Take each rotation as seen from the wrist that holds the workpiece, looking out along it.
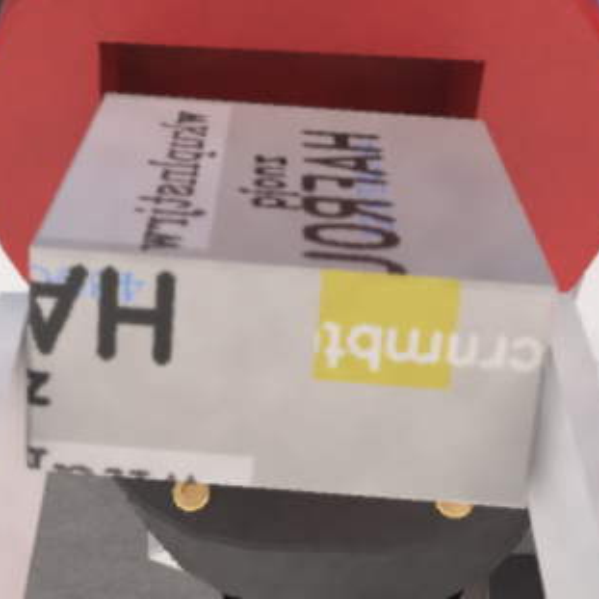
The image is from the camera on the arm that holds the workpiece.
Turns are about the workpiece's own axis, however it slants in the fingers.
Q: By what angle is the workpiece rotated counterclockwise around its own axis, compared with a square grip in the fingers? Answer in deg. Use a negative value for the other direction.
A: -4.4
